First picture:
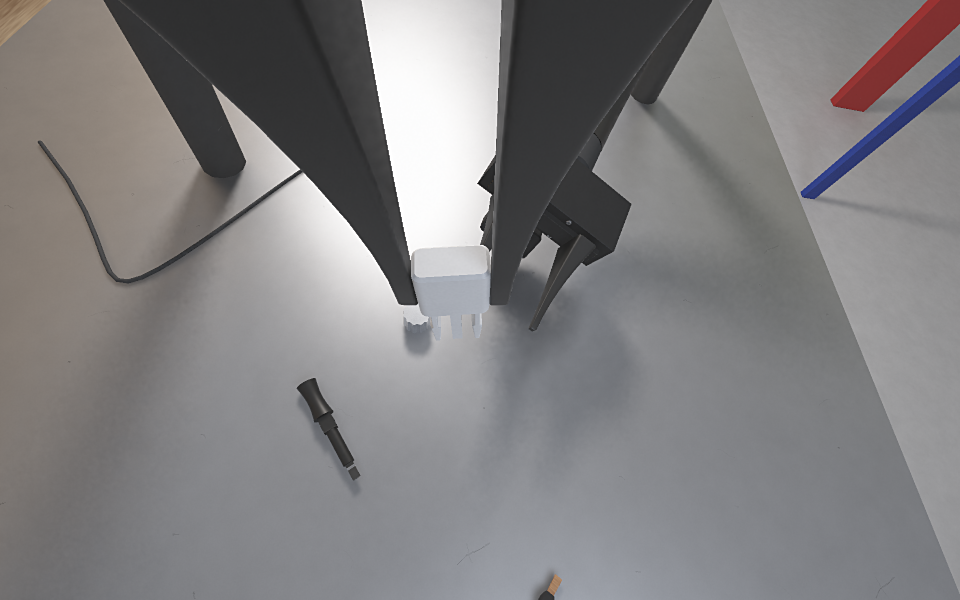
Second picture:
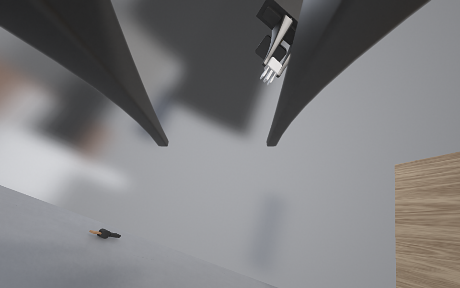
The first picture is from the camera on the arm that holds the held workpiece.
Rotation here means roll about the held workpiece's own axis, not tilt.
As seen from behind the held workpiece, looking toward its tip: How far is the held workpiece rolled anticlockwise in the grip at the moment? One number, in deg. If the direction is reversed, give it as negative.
4
